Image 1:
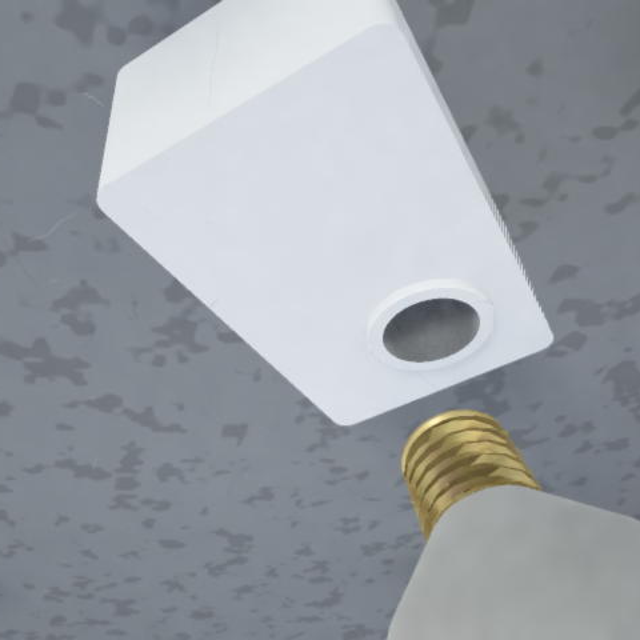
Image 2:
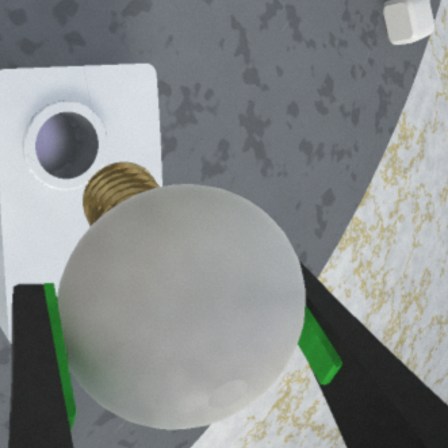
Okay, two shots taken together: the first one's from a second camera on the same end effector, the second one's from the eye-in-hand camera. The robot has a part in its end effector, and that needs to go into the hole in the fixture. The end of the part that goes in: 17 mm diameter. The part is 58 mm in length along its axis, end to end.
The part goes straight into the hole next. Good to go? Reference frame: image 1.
No. Tilt the part's tail end 8 deg left and 19 deg farther from the camera, pivoting on its leading end. Move the part 0.0018 m right and 0.0090 m farther from the camera. Then guide it straight in.
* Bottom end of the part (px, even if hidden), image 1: [453, 452]
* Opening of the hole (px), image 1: [431, 331]
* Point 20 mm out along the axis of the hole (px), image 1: [456, 421]
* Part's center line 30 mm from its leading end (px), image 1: [535, 622]
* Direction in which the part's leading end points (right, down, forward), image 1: [-0.12, -0.46, 0.88]
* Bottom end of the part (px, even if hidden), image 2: [118, 195]
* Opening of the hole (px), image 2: [67, 145]
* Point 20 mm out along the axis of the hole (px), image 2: [98, 150]
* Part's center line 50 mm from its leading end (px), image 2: [206, 354]
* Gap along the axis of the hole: 0.0304 m
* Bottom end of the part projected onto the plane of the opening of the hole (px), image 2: [68, 178]
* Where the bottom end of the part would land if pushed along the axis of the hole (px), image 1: [413, 304]
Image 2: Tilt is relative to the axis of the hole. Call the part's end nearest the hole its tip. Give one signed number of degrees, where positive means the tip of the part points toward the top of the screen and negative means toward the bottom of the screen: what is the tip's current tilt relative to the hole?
20
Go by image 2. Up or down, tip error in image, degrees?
Up 20°
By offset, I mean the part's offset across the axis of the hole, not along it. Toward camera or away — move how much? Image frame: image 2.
2.6 mm toward the camera.
